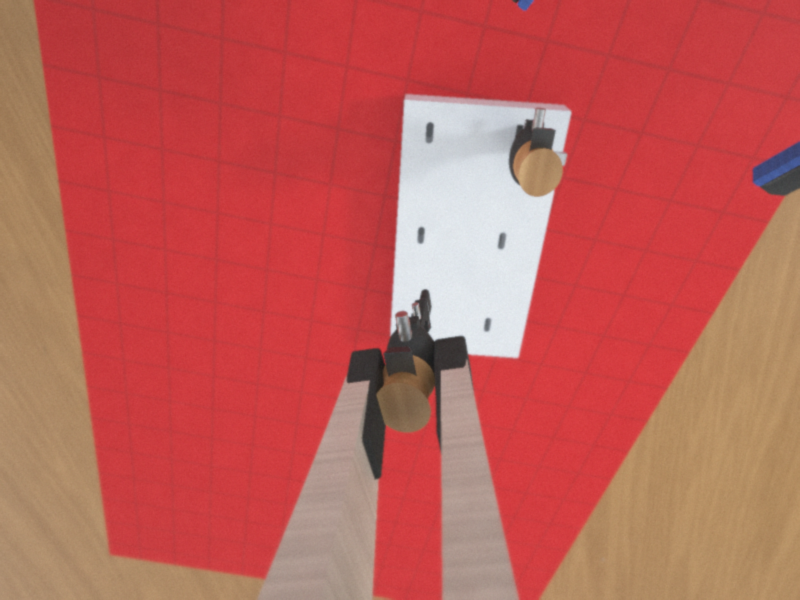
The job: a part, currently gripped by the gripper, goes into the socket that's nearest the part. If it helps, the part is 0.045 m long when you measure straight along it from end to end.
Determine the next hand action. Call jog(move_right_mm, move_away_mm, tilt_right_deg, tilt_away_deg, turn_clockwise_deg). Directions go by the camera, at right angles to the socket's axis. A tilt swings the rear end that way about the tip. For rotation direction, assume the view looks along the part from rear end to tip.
jog(-1.9, 3.7, 6, 1, 13)

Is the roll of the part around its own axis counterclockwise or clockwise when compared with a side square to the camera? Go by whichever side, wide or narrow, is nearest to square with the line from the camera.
Counterclockwise

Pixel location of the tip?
(426, 298)

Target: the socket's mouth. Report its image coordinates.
(420, 235)

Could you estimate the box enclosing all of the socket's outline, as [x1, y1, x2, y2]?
[416, 226, 425, 244]

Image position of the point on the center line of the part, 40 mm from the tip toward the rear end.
(405, 393)

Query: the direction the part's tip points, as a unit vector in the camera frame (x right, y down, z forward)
[0.15, -0.50, 0.85]

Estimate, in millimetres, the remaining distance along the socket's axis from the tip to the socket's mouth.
51.3 mm

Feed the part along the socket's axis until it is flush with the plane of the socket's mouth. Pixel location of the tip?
(426, 225)
